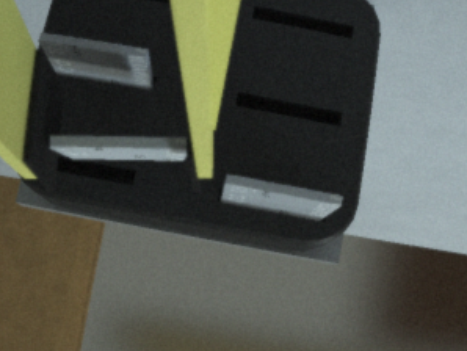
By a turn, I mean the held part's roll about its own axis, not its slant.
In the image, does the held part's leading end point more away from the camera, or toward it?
away
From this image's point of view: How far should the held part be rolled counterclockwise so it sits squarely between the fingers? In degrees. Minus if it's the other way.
1
